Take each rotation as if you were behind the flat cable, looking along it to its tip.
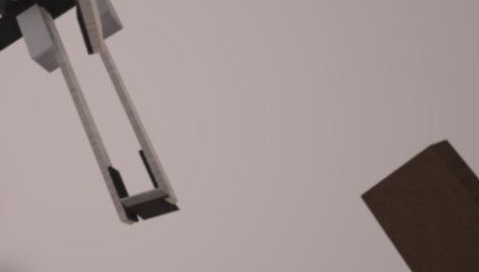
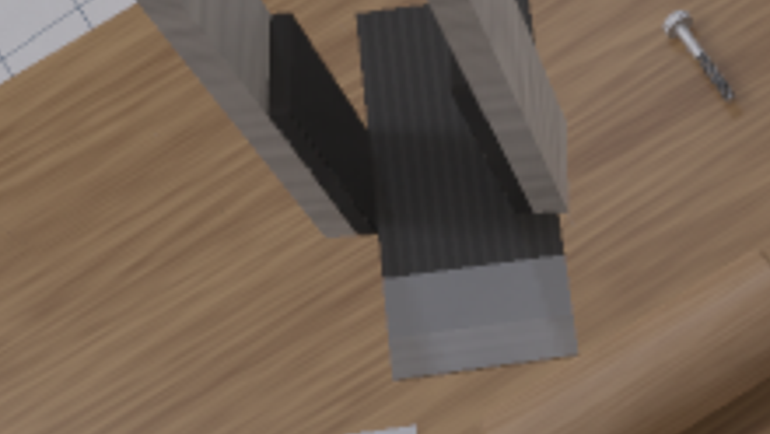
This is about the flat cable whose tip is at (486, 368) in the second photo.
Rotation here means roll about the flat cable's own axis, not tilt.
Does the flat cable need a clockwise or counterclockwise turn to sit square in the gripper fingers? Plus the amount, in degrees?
8° clockwise

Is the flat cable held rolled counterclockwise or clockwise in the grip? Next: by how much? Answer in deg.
8° counterclockwise

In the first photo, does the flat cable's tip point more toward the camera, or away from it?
toward
